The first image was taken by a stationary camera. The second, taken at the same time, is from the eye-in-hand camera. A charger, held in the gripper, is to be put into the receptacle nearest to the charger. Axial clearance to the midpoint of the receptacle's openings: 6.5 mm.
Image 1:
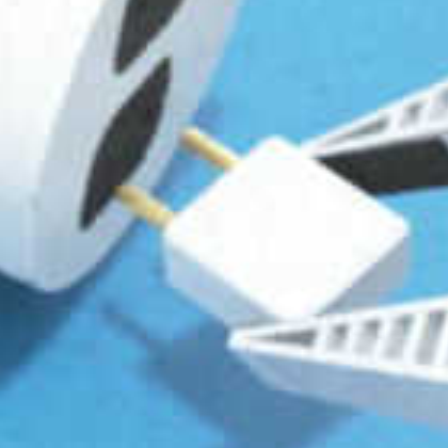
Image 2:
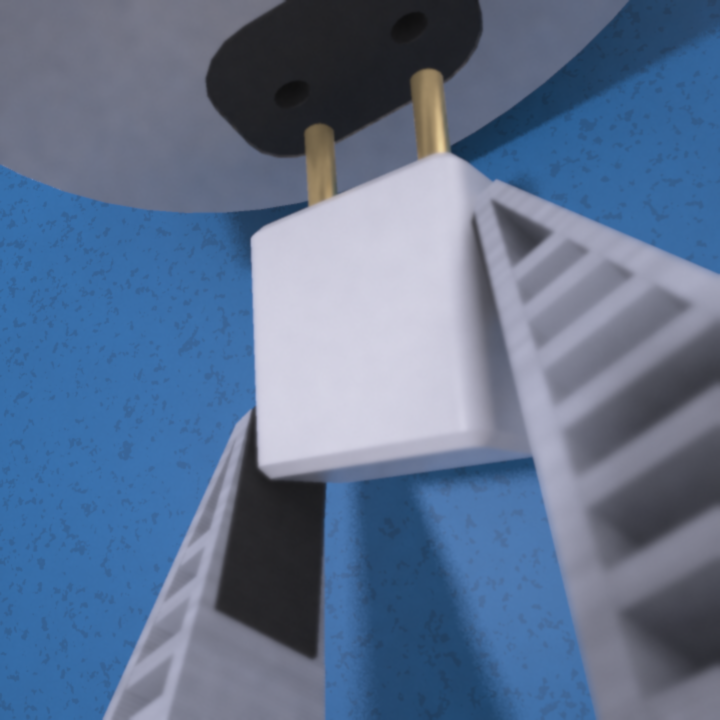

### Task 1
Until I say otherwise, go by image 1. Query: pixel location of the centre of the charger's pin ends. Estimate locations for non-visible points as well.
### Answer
(153, 162)

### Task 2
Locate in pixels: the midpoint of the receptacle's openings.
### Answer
(126, 143)

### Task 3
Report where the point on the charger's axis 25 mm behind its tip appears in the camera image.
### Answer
(248, 227)

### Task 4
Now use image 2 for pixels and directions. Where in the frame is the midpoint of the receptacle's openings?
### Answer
(350, 62)

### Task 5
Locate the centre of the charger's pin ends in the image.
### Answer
(369, 104)

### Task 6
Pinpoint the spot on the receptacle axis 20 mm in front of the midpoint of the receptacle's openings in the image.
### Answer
(399, 174)

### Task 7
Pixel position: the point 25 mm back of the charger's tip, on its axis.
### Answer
(382, 267)

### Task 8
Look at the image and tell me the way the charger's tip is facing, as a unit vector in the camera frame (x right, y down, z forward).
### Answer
[-0.07, -0.96, 0.25]

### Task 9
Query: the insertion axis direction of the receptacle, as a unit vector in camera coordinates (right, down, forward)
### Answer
[-0.34, -0.88, 0.32]

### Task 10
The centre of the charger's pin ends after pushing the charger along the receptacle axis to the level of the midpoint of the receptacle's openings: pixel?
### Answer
(354, 70)

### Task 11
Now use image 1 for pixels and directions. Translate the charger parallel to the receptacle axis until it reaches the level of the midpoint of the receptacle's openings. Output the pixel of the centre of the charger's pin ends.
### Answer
(125, 150)

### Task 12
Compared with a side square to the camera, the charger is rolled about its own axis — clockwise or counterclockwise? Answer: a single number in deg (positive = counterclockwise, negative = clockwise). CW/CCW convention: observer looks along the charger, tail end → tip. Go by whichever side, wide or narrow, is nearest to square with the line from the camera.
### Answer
-28

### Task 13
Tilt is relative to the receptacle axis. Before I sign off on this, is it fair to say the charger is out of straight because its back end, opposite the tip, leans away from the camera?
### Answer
No

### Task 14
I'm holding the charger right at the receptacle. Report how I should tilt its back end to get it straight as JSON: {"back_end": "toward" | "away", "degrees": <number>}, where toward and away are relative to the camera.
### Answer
{"back_end": "away", "degrees": 13}

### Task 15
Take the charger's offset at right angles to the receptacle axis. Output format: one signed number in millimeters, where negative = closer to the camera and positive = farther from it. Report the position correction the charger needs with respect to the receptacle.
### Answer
-1.3

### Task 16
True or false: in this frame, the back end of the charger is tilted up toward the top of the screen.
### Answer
False

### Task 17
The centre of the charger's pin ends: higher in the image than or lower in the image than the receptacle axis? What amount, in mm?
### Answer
1.5 mm lower

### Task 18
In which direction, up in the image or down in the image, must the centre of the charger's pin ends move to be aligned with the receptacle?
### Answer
Up

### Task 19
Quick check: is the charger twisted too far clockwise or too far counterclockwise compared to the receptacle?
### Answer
counterclockwise

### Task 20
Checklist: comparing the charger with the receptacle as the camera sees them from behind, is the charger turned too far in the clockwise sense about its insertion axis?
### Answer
No
